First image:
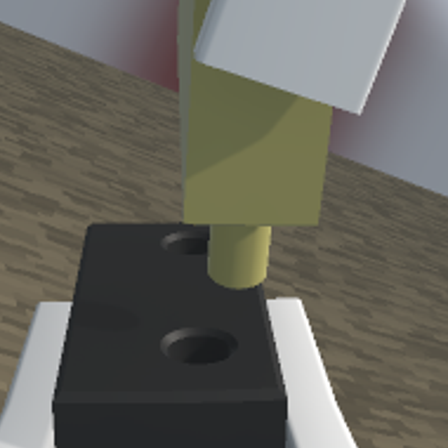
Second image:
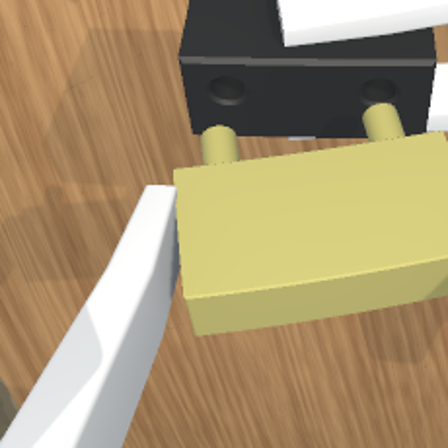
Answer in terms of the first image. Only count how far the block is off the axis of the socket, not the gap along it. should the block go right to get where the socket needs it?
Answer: no
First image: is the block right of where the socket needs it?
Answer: yes
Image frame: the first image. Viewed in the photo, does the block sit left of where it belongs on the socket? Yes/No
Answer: No
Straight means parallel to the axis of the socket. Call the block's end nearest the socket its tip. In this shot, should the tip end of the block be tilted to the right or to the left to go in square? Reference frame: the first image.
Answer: It should be tilted to the right.
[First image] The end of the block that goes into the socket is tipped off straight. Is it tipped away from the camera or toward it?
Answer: away
